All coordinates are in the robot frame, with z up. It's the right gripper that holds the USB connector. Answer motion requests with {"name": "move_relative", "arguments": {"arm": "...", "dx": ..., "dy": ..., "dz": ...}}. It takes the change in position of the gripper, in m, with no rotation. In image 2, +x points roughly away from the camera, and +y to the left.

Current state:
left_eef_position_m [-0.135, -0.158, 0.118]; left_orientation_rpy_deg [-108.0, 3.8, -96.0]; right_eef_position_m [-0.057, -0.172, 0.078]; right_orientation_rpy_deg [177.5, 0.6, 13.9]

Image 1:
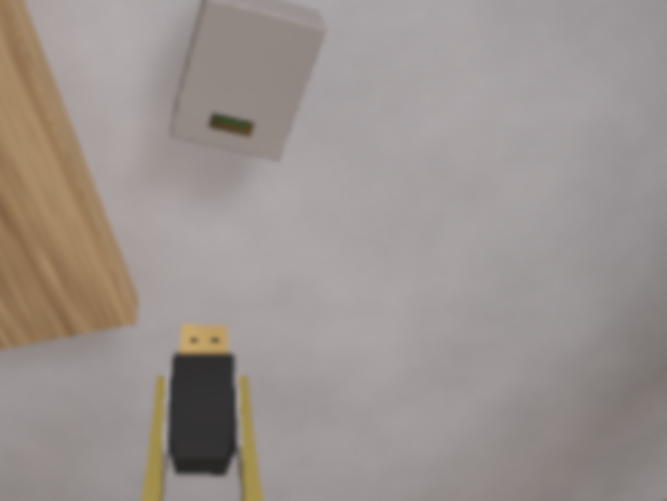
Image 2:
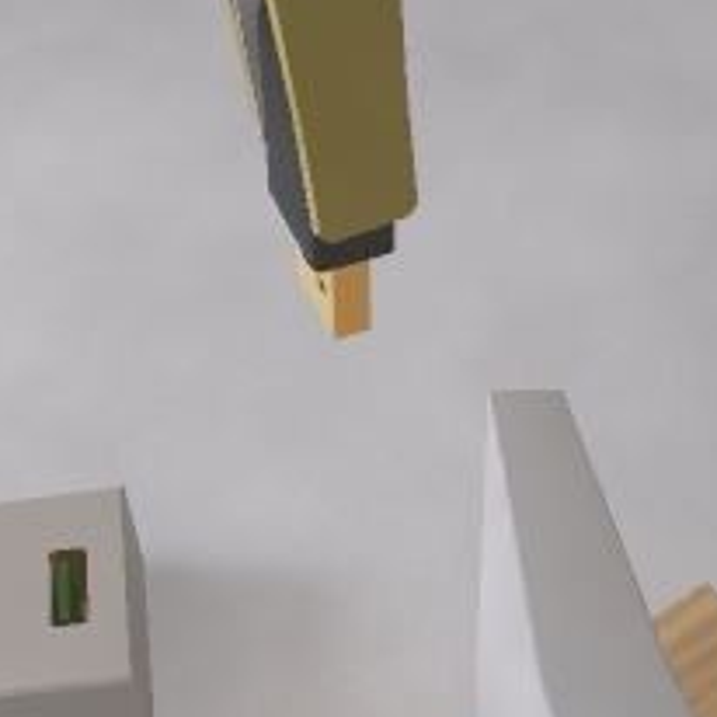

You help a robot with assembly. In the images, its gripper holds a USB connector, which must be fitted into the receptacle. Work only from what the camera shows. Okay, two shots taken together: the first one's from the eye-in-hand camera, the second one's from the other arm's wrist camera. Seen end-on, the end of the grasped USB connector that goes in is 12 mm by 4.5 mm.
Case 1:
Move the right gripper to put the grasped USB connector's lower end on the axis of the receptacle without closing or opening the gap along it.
{"name": "move_relative", "arguments": {"arm": "right", "dx": -0.002, "dy": 0.038, "dz": 0.000}}
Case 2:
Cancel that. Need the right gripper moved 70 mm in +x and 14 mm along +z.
{"name": "move_relative", "arguments": {"arm": "right", "dx": 0.070, "dy": 0.000, "dz": 0.014}}
